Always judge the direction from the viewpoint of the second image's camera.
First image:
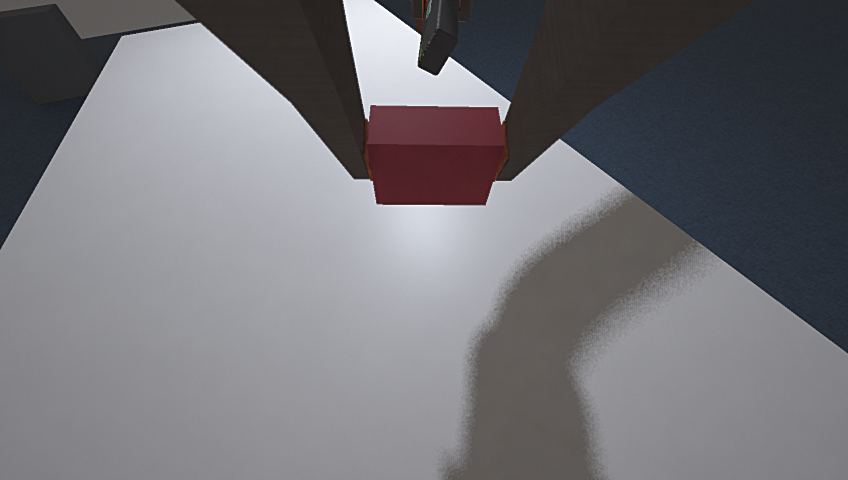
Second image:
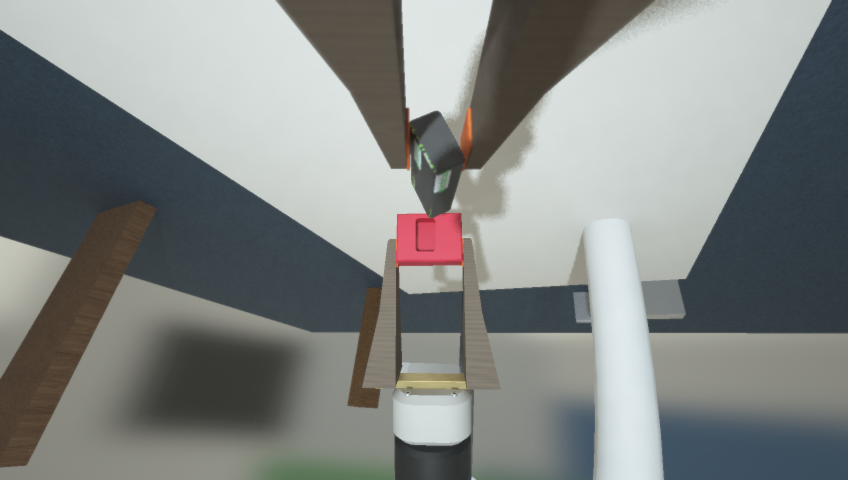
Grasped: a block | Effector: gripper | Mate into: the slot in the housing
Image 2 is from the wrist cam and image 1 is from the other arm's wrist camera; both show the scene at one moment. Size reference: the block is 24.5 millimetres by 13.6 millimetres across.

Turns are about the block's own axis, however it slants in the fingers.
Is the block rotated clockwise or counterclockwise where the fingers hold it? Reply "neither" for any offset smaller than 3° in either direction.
counterclockwise
